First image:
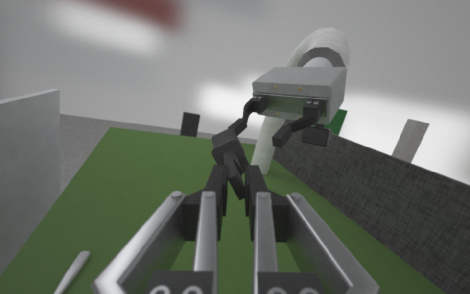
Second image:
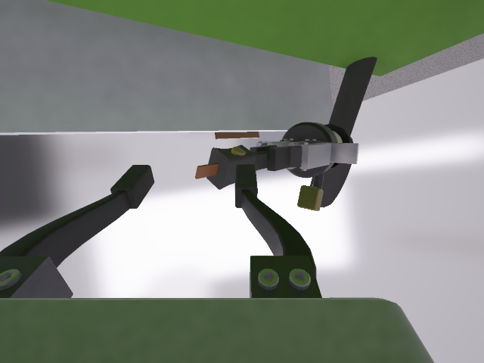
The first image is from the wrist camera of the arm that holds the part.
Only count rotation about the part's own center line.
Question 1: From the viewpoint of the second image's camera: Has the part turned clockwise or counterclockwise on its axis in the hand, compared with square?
Clockwise
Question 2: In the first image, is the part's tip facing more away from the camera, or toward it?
Away
